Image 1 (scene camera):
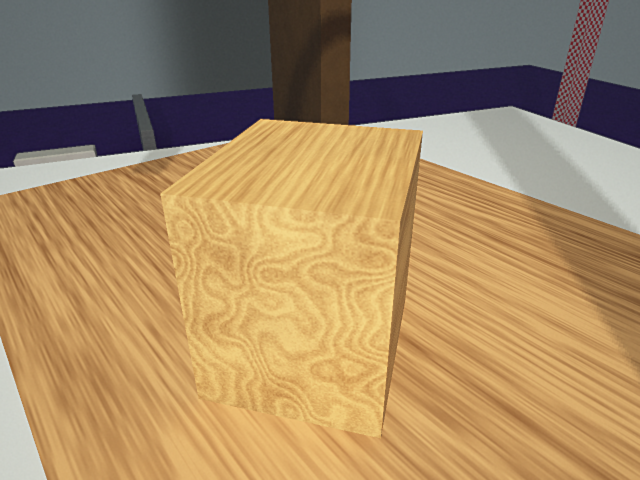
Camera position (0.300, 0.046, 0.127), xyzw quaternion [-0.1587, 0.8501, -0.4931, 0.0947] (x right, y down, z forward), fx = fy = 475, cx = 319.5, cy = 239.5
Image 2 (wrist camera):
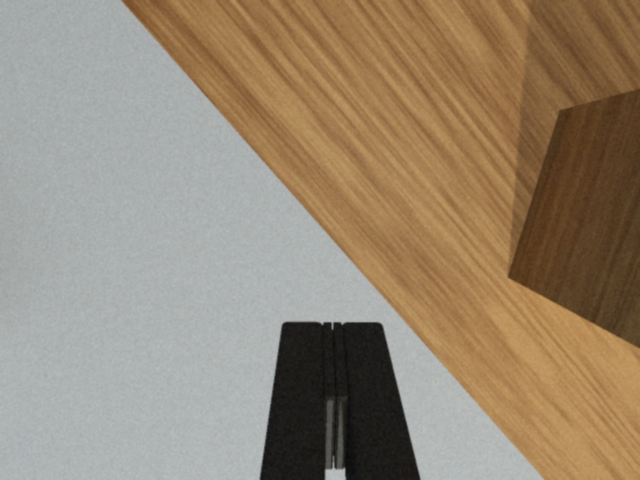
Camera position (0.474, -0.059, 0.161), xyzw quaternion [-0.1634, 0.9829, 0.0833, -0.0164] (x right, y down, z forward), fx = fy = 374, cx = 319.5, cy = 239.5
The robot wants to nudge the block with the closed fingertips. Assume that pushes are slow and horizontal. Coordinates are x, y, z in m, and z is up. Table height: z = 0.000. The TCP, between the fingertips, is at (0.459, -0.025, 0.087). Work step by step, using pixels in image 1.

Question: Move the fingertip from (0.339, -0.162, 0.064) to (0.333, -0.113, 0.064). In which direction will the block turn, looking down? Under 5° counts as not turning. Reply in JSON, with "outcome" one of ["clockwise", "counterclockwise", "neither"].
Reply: Center of mass: (314, 260)
Path: (408, 130) to (394, 170)
Looking along the push, its line passes 0.023 m left of the center of mass.
Pushing on the left turns it clockwise.
Answer: {"outcome": "clockwise"}
